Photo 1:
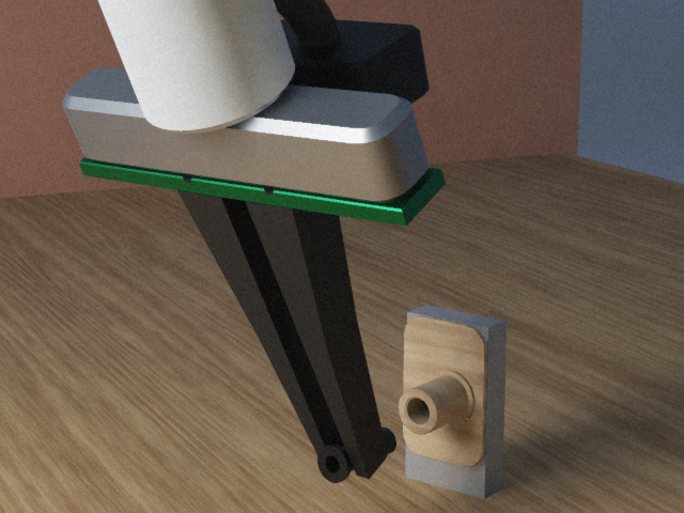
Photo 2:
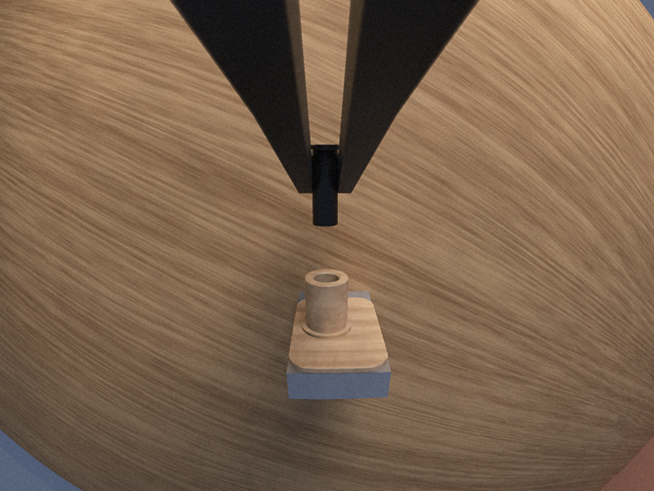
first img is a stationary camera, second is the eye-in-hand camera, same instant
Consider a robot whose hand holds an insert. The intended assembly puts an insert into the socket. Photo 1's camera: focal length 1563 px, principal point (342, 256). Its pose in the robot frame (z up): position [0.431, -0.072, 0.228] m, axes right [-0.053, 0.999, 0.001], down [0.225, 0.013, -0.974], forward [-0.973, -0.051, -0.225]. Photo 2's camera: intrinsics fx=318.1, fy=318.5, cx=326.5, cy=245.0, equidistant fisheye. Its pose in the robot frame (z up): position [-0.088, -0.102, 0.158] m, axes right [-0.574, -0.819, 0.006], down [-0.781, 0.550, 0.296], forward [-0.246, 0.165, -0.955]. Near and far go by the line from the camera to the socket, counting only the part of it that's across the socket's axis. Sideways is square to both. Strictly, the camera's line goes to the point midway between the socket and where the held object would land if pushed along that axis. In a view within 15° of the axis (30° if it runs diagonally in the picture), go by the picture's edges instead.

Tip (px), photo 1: (385, 440)
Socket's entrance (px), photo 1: (417, 412)
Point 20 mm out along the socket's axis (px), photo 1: (385, 425)
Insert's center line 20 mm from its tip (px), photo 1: (352, 455)
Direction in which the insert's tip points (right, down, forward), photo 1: [0.62, -0.18, 0.77]
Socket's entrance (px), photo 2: (326, 276)
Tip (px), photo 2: (325, 223)
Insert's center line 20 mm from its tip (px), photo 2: (325, 173)
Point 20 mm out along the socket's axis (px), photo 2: (326, 228)
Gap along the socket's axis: 0.0206 m
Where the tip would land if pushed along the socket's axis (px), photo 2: (325, 271)
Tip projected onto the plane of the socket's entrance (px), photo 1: (417, 425)
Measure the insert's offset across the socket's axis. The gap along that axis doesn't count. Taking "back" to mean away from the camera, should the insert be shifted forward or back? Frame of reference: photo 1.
forward
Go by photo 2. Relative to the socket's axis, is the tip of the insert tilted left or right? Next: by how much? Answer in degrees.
0°
